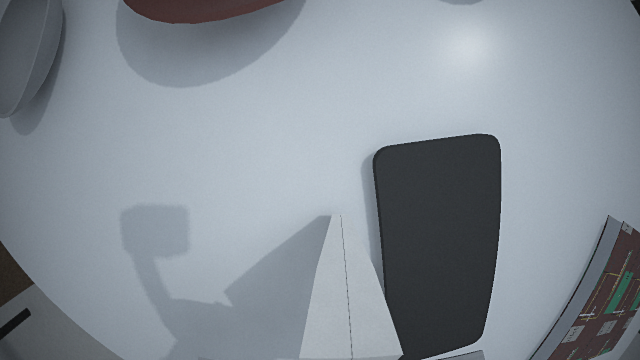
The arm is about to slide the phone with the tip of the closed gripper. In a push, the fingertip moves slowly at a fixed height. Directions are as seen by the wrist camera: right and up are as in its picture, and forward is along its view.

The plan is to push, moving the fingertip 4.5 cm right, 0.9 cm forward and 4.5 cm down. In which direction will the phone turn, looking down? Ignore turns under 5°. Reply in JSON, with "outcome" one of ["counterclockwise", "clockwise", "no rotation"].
{"outcome": "counterclockwise"}

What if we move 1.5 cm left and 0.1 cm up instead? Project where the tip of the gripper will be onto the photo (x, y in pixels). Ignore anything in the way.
(306, 222)

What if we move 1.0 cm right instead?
(361, 223)

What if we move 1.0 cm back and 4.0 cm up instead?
(341, 131)
